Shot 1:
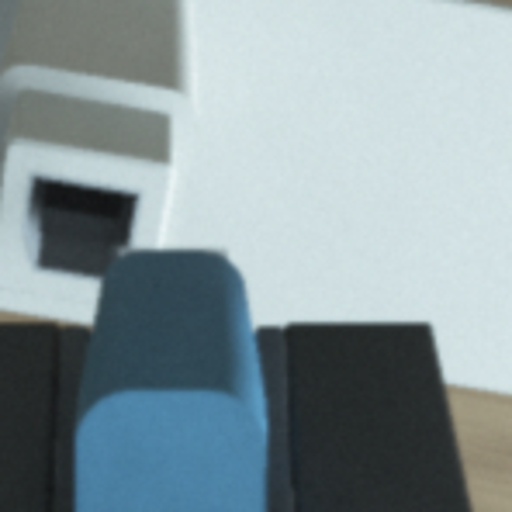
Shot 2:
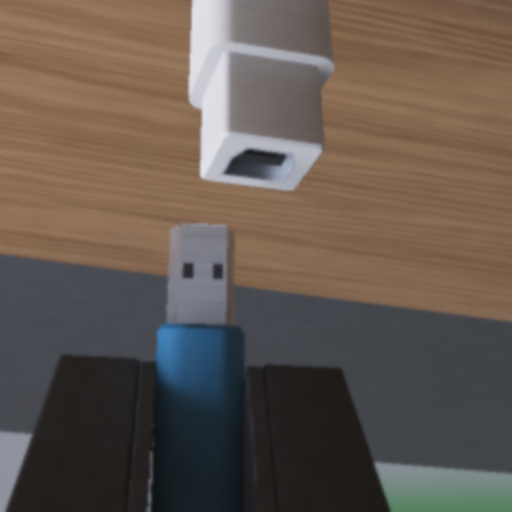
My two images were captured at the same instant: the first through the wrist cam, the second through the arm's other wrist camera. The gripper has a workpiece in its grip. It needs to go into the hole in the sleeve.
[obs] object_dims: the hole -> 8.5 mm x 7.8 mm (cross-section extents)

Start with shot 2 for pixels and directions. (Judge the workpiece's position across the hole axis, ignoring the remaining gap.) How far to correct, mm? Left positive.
-7.5 mm

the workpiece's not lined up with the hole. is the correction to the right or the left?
to the right

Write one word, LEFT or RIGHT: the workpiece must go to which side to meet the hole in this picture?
RIGHT

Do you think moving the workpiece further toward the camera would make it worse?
Yes

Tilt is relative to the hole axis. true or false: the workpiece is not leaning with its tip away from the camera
true

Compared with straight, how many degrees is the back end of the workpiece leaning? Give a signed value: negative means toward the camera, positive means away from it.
+10.4°

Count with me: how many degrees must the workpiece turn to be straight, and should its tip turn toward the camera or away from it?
10.4 degrees, away from the camera.
